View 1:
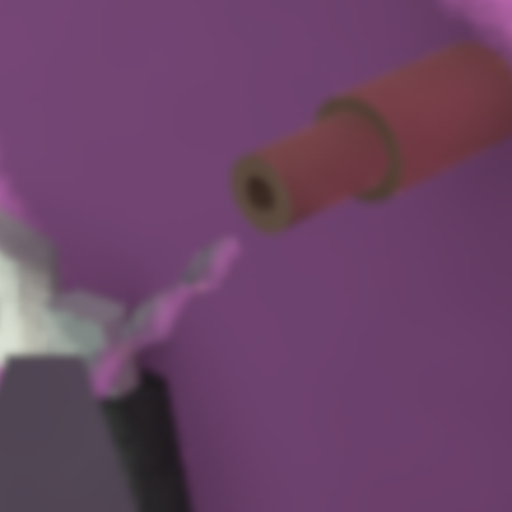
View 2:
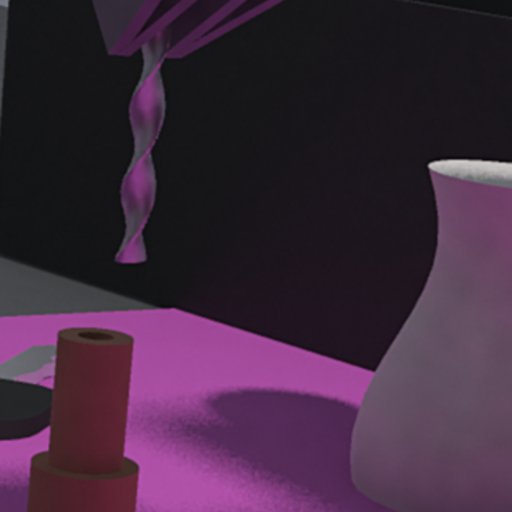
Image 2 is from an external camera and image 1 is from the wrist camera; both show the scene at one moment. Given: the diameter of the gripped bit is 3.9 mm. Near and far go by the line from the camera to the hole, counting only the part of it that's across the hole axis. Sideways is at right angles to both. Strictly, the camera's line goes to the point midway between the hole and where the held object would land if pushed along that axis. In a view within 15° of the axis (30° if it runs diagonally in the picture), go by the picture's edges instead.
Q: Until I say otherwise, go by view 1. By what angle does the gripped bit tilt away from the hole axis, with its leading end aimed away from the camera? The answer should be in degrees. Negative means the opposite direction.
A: 5
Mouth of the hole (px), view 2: (95, 336)
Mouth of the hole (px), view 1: (259, 194)
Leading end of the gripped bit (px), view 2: (130, 259)
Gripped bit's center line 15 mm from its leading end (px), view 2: (144, 137)
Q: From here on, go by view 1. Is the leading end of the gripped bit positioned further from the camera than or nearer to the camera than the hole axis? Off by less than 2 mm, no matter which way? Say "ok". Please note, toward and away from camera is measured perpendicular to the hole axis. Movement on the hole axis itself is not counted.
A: Nearer
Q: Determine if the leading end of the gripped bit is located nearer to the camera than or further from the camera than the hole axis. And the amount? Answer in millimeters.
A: 4.6 mm nearer
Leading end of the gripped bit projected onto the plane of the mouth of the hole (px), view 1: (302, 216)
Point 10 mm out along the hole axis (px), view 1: (193, 225)
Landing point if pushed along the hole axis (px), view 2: (123, 348)
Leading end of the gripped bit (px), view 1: (231, 251)
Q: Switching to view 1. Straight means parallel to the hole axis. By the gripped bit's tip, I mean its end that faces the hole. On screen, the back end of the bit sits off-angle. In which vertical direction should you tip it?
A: Up
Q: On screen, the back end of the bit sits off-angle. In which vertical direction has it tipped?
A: Down
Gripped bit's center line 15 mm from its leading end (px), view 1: (144, 331)
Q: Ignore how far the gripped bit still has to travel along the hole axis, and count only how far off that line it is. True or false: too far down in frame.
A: True
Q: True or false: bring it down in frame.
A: False
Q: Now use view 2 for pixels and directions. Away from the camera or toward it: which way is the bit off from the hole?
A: toward
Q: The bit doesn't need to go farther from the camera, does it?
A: Yes, it does.
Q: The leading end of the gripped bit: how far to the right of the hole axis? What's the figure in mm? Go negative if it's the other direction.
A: 3.3
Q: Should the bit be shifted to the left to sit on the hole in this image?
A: Yes
